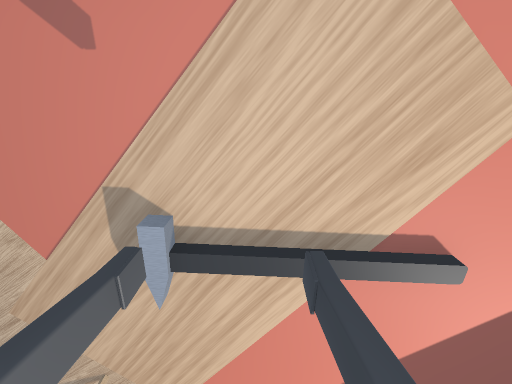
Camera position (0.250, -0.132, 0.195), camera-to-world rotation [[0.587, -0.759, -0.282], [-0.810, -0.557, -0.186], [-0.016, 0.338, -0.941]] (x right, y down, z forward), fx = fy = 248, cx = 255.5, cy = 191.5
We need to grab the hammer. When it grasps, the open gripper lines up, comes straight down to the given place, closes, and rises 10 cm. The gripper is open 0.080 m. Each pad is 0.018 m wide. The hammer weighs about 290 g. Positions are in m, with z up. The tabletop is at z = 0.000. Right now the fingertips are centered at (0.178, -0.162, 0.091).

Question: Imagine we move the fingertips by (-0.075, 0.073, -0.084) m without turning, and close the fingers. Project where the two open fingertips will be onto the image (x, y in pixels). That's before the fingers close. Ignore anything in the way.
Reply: (70, 219) and (163, 221)

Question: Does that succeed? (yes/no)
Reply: no

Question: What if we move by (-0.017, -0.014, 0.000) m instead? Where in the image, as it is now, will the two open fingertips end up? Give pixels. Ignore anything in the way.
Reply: (152, 297) and (303, 300)

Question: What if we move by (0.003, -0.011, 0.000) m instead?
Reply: (166, 268) and (324, 272)

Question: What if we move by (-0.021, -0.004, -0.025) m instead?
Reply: (152, 263) and (280, 267)

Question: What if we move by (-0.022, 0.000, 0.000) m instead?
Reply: (125, 290) and (276, 294)

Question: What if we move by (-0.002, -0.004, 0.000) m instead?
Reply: (150, 268) and (308, 272)

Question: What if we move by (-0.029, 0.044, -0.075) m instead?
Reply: (118, 202) and (220, 204)

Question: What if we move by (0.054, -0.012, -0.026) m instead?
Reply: (229, 178) and (375, 181)

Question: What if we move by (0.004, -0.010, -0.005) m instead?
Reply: (168, 260) and (321, 263)
